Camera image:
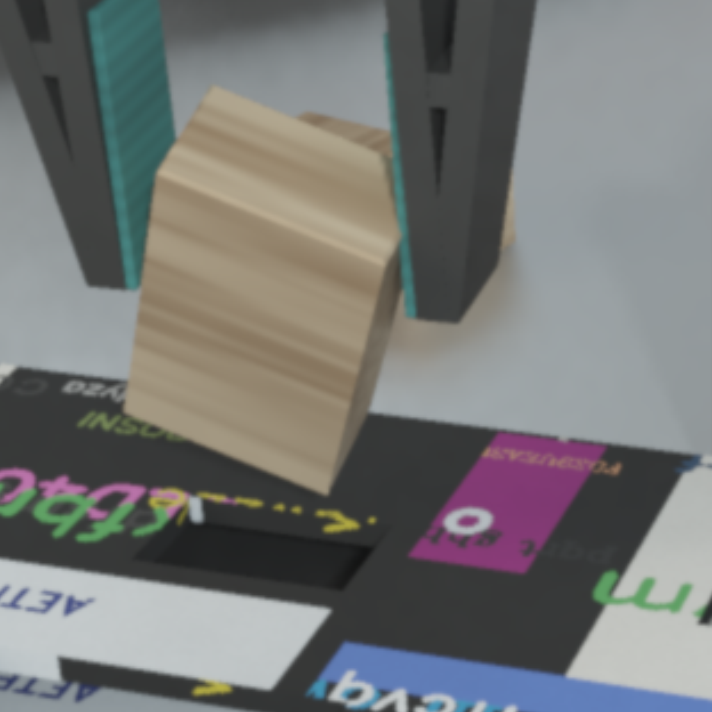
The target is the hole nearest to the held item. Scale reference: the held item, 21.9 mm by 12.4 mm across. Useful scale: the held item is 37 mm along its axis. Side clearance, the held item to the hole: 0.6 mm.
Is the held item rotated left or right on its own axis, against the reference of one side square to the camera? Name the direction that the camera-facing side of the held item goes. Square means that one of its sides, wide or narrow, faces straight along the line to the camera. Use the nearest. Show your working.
Across its tip, its midline runs from (148,370) to (348,452)
Square to the camera, that would run from (141,389) to (355,432)
So it's rolled about 13° left
Final answer: Left

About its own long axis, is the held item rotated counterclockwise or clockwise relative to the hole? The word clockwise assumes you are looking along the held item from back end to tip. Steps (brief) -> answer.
Across its tip, its midline runs from (148,370) to (348,452)
Matched to the hole, that would run from (150,368) to (347,454)
So it's rolled about 2° counterclockwise
Final answer: Counterclockwise

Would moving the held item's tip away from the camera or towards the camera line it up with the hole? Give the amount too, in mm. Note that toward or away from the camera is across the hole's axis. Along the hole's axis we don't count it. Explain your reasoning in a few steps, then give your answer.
Tip at (248,411), hole at (263,542)
Gap along the axis ≈ 12.5 mm
Pushed straight in, it lands at (259,517)
Its miss has a component of 24.7 px away from the camera
Scale that way ≈ 4.78 px/mm
Offset = 24.7 / 4.78 = 5.2 mm
Final answer: 5.2 mm towards

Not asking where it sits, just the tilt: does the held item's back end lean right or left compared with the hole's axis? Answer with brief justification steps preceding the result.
Tip at (248,411)
30 mm back along its center line: (286,223)
If it were straight, that would be at (222,134)
The difference has a component of 54.8 px right
At about 10.7 px/mm, that's 54.8 / 10.7 = 5.1 mm
Its back end leans asin(5.1 / 30) = 10° that way, so its tip points left
Final answer: Right

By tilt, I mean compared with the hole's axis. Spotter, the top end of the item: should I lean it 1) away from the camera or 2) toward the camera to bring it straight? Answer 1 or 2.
1

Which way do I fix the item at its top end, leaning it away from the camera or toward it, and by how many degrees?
Away from the camera, 28°

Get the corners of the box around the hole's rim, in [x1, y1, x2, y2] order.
[131, 496, 392, 591]

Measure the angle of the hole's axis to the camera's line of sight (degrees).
60

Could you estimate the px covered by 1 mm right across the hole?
9.9

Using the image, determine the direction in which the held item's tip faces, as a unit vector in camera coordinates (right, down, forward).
[-0.24, 0.57, 0.79]

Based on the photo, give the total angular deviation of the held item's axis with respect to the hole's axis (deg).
29
